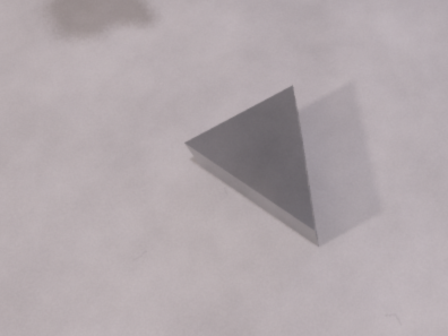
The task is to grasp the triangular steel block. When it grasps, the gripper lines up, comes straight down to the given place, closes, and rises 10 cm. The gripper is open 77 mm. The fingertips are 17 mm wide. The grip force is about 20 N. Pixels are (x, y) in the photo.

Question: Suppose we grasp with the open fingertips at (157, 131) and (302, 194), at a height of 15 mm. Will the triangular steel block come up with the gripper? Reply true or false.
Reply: false
